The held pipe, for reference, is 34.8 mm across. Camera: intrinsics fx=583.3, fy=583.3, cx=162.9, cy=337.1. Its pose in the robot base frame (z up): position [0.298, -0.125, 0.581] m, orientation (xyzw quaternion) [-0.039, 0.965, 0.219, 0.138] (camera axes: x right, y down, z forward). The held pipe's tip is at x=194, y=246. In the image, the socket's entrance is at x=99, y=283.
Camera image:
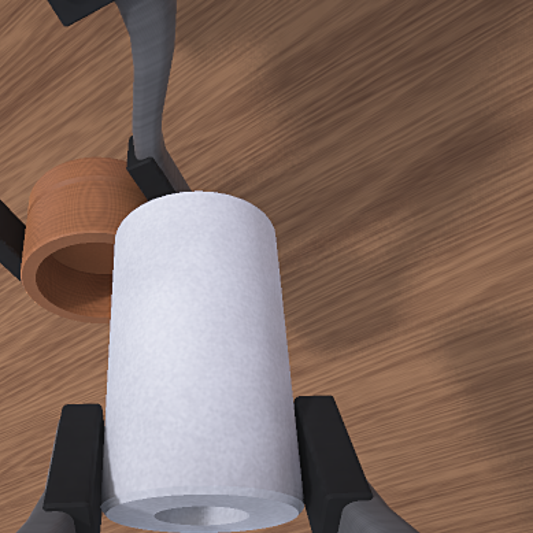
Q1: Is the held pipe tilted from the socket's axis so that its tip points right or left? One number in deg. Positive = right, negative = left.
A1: 1.8
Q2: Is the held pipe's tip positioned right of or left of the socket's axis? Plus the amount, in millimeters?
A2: 23 mm right
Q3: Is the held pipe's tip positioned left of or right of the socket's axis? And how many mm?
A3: 23 mm right
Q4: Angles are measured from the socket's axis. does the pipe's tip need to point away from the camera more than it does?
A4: yes
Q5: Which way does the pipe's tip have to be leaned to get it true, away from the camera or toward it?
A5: Away
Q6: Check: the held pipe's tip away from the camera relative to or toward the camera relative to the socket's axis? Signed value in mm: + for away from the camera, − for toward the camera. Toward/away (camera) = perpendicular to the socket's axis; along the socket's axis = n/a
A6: -33
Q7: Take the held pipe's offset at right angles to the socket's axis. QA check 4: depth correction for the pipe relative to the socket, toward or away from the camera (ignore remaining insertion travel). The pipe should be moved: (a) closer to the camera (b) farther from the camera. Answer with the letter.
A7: b
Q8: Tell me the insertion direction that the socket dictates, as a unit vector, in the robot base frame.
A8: [0.27, -0.55, -0.79]
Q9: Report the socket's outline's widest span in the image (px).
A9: 127
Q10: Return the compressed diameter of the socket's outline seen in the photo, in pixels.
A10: 74
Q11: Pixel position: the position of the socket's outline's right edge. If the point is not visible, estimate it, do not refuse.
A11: x=162, y=282
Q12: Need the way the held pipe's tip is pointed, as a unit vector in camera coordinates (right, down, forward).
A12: [0.01, -0.88, 0.47]
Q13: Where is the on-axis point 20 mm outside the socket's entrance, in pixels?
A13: x=97, y=345
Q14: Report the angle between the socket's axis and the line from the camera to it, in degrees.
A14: 54.1
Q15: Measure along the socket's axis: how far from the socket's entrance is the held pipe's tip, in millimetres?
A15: 14 mm
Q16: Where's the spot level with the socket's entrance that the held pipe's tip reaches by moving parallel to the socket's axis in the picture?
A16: x=191, y=197
